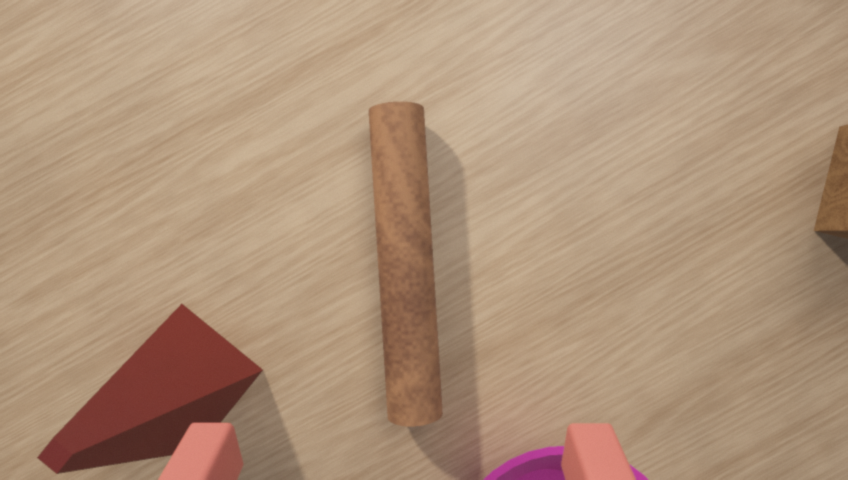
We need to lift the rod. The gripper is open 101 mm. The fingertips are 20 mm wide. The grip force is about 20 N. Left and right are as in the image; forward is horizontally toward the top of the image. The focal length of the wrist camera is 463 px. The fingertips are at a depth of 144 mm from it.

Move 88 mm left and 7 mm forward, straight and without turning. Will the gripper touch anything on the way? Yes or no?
Yes

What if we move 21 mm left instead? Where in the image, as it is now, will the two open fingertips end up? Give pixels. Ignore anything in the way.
[172, 443] and [494, 443]
